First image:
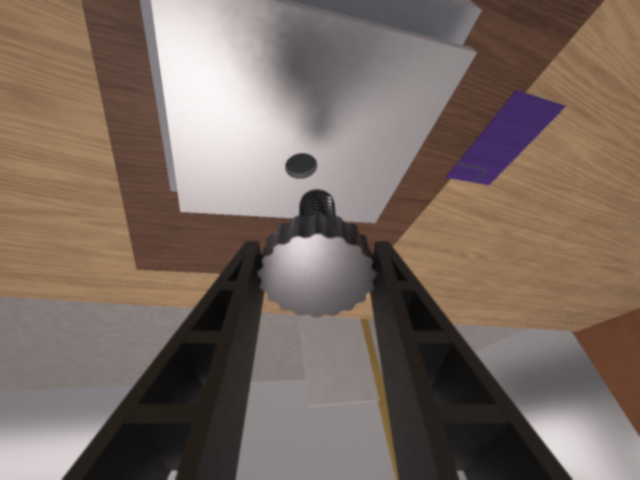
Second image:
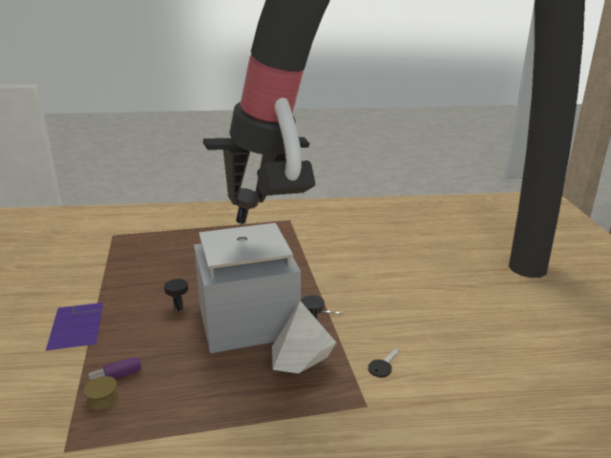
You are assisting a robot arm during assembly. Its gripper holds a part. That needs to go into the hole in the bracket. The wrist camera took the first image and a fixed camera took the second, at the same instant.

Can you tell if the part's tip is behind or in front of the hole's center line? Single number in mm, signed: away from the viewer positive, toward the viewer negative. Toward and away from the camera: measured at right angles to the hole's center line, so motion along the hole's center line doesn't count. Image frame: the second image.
-5.7

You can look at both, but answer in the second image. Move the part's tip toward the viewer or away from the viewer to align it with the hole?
Away

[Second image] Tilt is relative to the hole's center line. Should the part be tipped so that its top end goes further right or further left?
left

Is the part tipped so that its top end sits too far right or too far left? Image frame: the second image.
right

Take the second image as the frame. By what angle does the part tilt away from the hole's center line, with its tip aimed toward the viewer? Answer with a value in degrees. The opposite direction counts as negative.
-10
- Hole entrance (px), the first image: (301, 166)
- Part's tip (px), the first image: (317, 203)
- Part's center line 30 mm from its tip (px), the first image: (317, 266)
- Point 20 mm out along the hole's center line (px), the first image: (307, 203)
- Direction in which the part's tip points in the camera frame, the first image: [0.00, -0.63, 0.77]
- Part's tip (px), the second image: (240, 221)
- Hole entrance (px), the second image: (242, 239)
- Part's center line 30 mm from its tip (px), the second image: (245, 199)
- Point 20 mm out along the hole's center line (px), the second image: (241, 223)
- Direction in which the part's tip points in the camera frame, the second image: [-0.25, 0.80, 0.55]
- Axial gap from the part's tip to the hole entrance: 25.3 mm
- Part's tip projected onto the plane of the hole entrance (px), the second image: (241, 241)
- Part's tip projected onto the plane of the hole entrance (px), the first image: (307, 155)

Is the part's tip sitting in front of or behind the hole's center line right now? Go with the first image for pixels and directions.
In front
